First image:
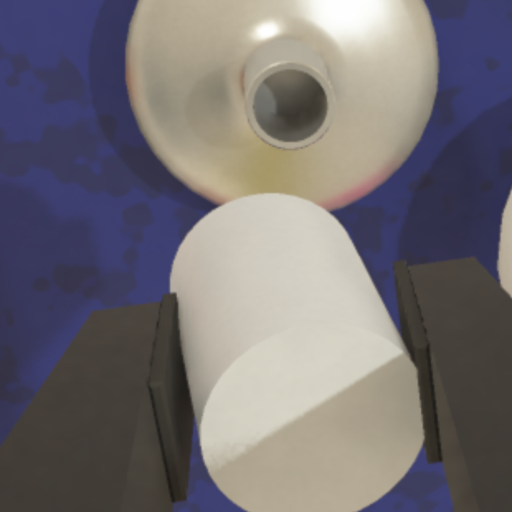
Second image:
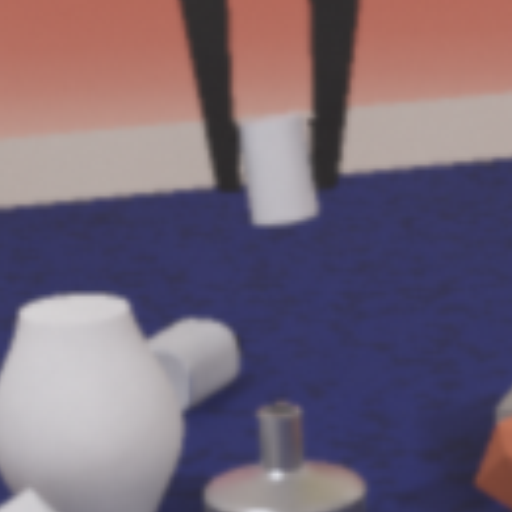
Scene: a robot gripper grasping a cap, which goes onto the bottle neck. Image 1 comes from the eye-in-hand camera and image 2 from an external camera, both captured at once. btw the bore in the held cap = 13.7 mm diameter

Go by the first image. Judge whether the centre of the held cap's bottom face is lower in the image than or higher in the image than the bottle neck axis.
Lower
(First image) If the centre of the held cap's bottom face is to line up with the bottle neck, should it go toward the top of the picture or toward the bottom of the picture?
Up
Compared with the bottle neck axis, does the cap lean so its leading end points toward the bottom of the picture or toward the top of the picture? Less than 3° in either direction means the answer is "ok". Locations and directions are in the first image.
Up
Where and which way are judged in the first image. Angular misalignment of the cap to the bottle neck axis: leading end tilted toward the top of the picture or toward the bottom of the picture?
Up
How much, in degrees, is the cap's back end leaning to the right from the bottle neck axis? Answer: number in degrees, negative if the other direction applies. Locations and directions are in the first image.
7
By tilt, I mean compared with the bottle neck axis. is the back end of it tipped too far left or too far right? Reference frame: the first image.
right
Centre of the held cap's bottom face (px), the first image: (265, 279)
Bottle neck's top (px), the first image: (290, 106)
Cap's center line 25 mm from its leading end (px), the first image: (311, 411)
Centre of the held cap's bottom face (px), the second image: (286, 218)
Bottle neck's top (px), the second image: (279, 410)
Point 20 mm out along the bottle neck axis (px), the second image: (275, 342)
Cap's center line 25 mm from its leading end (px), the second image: (270, 128)
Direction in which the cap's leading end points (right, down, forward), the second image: [0.15, 0.94, 0.32]
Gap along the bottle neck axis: 54.1 mm
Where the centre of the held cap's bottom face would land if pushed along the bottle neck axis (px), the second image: (296, 404)
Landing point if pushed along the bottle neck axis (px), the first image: (256, 141)
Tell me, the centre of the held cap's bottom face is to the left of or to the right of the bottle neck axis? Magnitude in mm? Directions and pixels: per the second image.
Right, 5.0 mm
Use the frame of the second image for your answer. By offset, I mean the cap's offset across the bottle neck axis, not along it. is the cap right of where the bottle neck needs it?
yes
